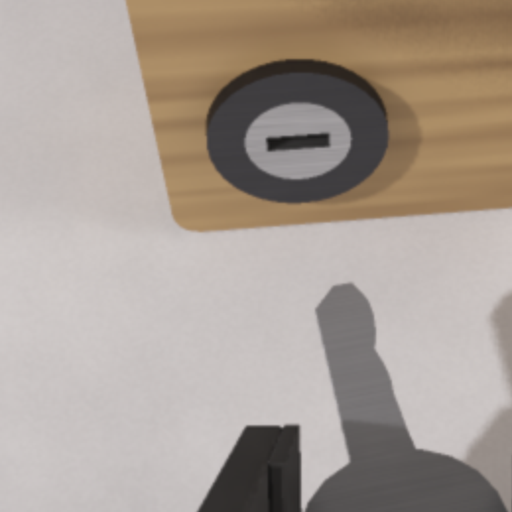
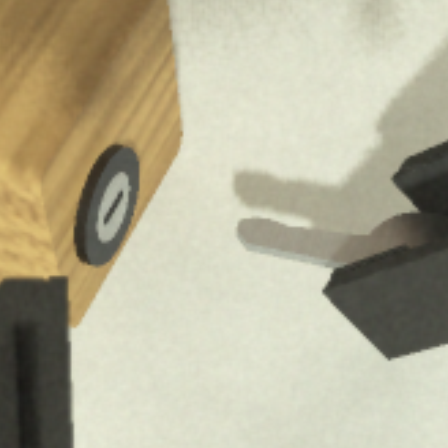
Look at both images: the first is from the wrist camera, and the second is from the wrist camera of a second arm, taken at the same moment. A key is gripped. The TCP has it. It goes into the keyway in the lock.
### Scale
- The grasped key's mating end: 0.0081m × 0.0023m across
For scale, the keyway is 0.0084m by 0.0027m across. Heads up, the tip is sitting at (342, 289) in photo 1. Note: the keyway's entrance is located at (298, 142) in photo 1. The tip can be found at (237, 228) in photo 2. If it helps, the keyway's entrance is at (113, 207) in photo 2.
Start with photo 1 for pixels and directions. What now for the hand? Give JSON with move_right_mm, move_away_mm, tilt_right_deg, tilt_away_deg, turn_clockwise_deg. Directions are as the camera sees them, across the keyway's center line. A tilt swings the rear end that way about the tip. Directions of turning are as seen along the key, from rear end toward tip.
{"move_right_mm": -3.9, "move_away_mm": -0.2, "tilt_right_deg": -7, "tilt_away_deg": -1, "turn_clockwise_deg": 0}
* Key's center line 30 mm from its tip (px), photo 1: (394, 498)
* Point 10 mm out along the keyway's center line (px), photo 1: (303, 200)
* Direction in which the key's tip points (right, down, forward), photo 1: [-0.21, -0.87, 0.44]
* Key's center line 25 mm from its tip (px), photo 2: (364, 254)
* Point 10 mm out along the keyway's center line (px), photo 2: (160, 221)
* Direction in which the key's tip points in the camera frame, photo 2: [-0.97, -0.21, 0.15]
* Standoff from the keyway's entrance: 24.7 mm
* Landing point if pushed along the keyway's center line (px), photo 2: (121, 193)
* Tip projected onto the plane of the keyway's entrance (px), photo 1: (327, 140)
